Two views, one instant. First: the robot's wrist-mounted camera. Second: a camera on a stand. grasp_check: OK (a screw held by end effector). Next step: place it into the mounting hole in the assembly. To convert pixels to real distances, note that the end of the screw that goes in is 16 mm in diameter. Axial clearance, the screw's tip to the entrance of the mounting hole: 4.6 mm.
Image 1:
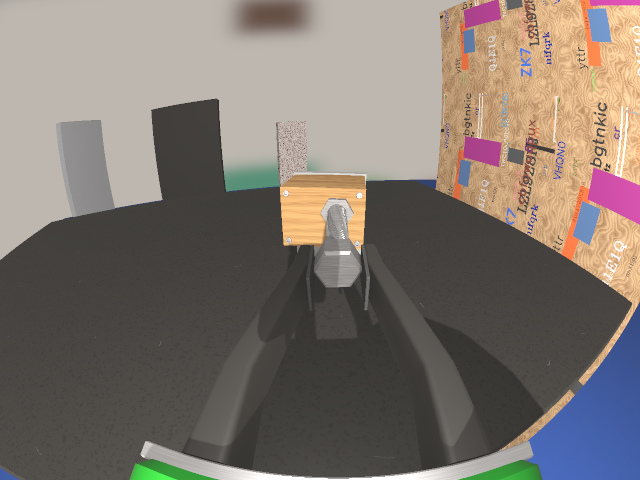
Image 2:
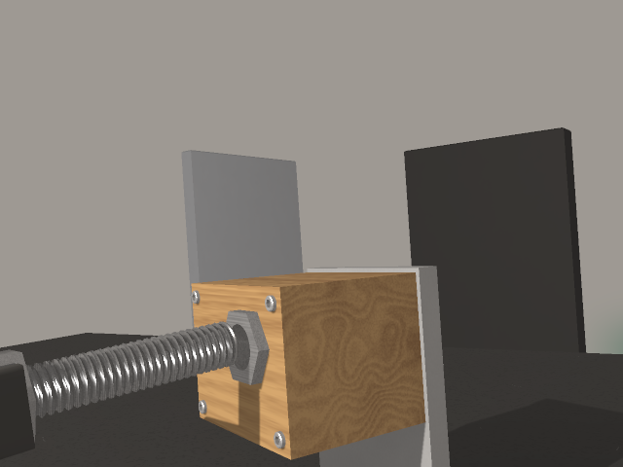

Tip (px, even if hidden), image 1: (336, 213)
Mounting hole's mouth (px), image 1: (336, 213)
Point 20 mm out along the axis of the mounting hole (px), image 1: (334, 222)
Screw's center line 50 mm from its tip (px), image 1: (337, 242)
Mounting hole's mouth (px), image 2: (239, 347)
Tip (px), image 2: (227, 343)
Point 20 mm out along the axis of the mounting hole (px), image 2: (185, 355)
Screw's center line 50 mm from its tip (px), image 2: (83, 378)
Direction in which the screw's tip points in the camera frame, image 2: [0.77, -0.11, 0.63]
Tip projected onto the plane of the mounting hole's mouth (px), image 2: (239, 341)
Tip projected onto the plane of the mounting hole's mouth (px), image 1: (337, 211)
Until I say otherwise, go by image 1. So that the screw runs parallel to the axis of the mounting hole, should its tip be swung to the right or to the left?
Right
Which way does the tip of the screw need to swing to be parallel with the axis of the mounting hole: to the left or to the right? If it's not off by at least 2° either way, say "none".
Right
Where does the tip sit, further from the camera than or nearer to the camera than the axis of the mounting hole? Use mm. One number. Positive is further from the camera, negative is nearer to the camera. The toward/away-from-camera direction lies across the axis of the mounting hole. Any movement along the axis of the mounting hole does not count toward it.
-2
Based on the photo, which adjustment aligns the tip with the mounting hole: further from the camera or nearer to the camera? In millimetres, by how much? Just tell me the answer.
Further, 2 mm
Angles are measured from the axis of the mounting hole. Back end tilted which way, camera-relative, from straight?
Away from the camera.
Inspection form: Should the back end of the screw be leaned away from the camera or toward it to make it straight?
The back end should be leaned 3° toward the camera.
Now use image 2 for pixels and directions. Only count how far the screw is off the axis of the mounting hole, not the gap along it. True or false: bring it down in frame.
True
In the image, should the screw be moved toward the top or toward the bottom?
Bottom
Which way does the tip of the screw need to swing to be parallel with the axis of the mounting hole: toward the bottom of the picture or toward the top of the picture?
Down
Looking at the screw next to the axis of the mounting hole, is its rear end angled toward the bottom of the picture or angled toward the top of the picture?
Down
